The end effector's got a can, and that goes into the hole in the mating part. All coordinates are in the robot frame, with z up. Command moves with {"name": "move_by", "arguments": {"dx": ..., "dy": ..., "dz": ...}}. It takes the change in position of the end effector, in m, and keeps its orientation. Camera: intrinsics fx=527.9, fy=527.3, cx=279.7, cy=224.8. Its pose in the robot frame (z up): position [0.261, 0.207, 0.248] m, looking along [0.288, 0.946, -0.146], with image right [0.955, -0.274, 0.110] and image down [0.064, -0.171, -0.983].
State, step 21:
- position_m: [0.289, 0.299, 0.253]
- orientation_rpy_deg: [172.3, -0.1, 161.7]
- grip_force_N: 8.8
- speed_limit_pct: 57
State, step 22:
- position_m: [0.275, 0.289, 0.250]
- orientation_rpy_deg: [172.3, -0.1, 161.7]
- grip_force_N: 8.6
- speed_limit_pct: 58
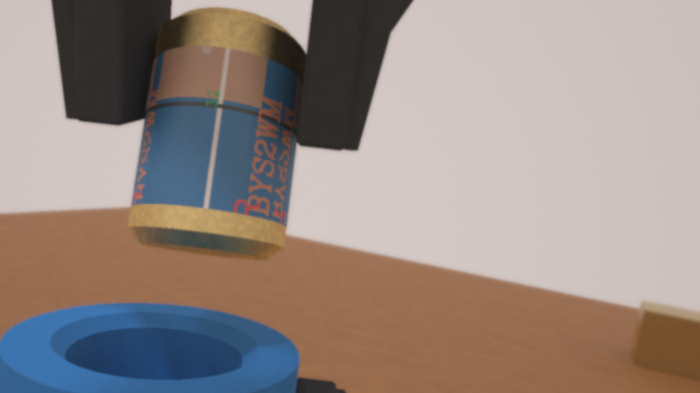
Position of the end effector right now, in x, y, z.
[0.275, 0.289, 0.250]

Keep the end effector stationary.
{"name": "move_by", "arguments": {"dx": 0.000, "dy": 0.000, "dz": 0.000}}

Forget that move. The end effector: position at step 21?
[0.289, 0.299, 0.253]
